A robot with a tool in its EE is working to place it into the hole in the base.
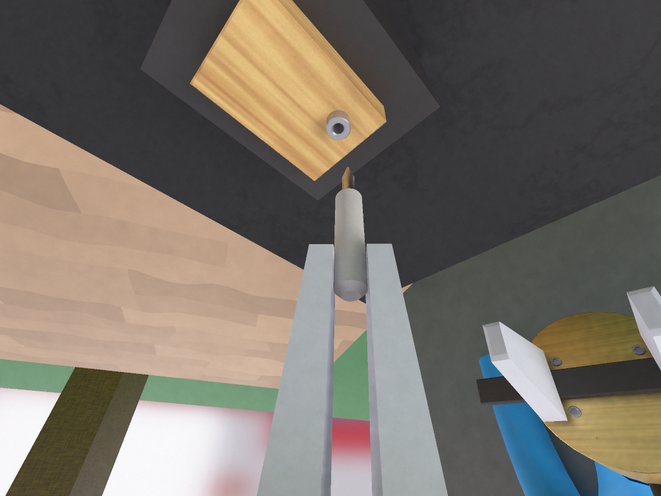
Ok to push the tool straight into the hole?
Not yet. Tilt the tool's back end 2° farther from the camera, pivoting on its leading end. Move the tool 4 mm left and 2 mm farther from the camera. Then guide it straight in.
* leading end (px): (347, 167)
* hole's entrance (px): (338, 129)
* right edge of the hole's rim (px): (344, 129)
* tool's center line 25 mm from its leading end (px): (348, 209)
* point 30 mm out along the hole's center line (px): (337, 168)
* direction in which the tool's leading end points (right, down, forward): [0.03, -0.75, 0.66]
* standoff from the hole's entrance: 32 mm
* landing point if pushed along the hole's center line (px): (347, 125)
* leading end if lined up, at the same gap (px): (337, 171)
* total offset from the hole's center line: 4 mm
